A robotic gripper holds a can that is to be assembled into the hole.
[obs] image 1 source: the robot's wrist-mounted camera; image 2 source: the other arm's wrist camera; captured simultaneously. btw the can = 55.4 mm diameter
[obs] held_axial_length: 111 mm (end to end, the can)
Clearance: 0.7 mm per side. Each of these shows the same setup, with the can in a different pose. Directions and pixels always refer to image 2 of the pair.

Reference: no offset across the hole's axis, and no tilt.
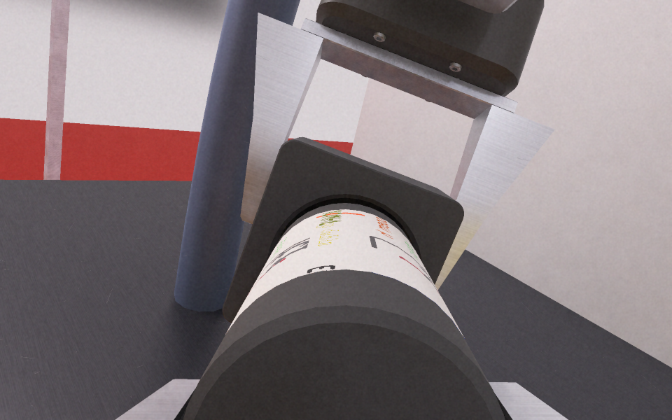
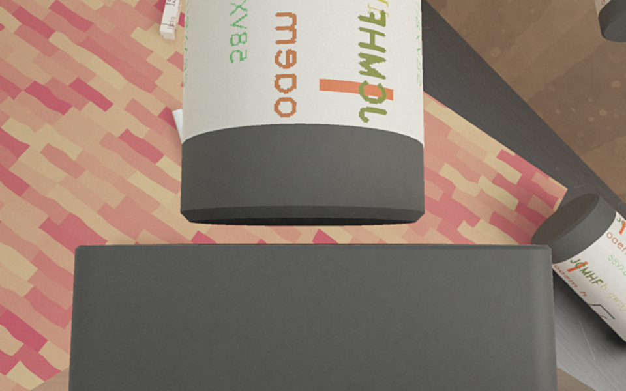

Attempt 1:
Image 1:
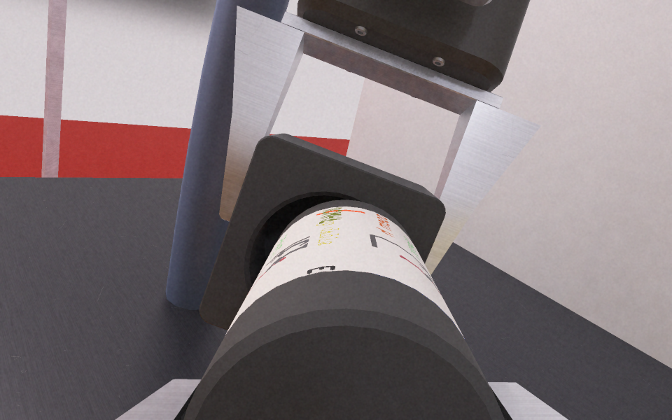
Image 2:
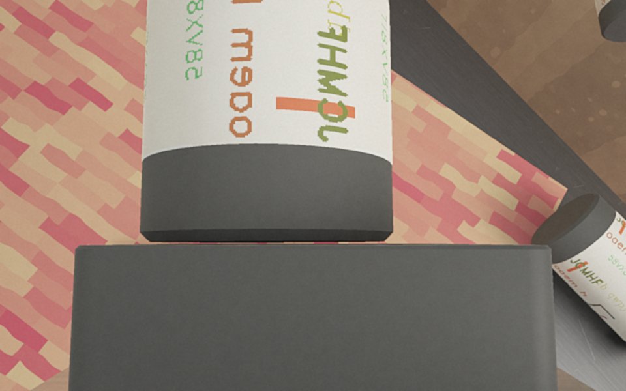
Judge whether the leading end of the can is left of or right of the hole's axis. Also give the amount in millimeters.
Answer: 7.7 mm left
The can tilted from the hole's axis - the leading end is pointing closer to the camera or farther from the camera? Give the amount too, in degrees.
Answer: 0.6° closer
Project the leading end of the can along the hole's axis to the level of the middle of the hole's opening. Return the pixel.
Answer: (269, 243)
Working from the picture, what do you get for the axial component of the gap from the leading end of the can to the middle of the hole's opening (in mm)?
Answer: 0.4

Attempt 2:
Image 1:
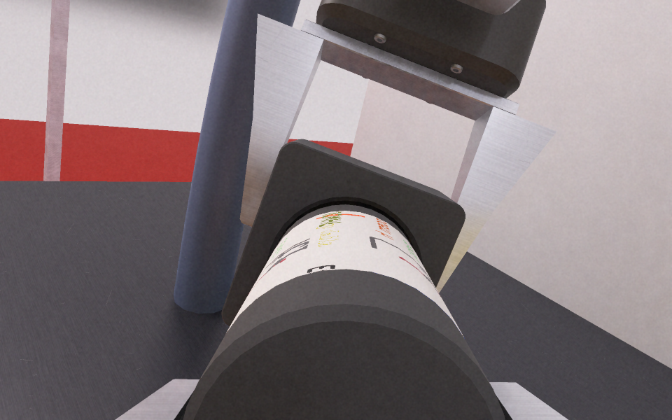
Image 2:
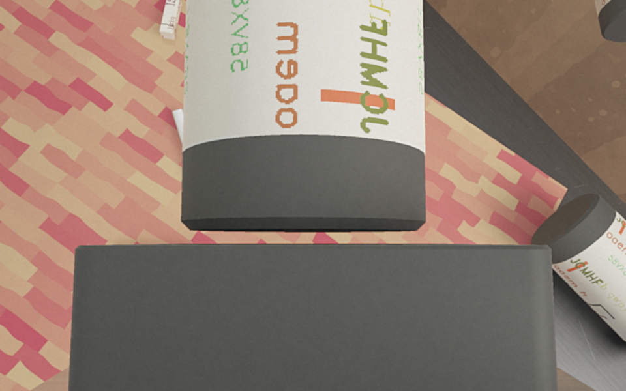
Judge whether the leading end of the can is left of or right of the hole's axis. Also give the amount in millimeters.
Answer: 0.2 mm right
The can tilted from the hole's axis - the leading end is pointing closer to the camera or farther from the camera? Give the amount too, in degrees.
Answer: 0.3° farther
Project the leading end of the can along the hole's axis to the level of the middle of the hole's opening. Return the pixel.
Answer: (303, 243)
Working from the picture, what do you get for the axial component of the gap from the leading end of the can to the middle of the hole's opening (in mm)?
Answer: 3.0

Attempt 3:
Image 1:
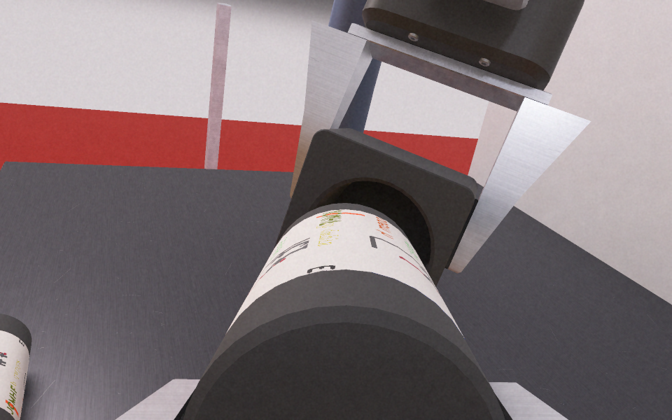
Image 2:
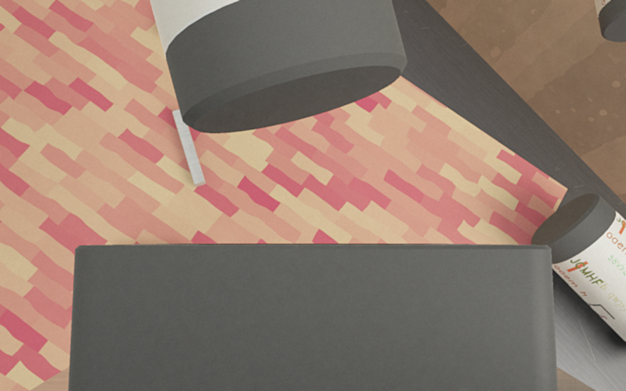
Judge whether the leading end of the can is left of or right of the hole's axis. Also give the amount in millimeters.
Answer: 1.3 mm left
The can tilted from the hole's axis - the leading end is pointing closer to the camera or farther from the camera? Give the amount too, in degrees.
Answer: 5.7° farther
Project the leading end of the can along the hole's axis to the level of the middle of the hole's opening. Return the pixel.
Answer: (297, 243)
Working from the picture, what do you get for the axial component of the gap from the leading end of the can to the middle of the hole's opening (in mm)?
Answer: 34.1

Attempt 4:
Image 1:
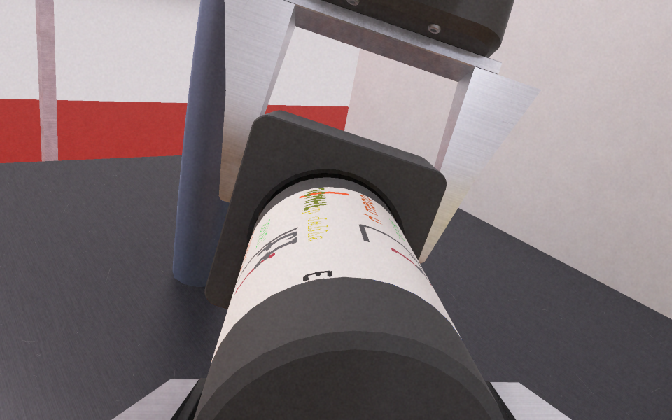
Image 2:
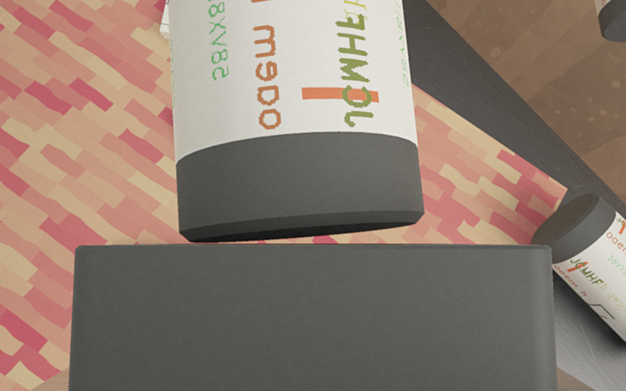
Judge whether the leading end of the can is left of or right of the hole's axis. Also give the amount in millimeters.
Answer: 0.1 mm right
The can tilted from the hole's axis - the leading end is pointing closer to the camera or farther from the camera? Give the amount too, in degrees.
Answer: 1.7° closer
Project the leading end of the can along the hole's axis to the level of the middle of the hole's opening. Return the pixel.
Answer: (303, 243)
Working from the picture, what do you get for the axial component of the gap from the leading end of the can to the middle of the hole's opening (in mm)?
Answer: 2.4
